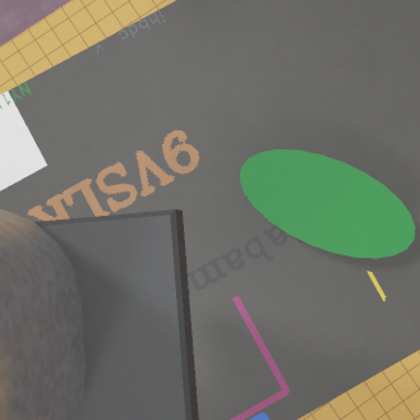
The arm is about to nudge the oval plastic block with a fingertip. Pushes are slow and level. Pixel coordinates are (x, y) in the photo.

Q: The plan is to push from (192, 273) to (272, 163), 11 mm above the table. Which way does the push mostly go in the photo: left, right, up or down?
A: up

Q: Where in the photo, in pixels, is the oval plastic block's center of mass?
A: (324, 204)

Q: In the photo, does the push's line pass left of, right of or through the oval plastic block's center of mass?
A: Left of it

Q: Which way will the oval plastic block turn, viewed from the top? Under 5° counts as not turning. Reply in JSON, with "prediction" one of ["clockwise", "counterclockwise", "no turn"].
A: {"prediction": "clockwise"}
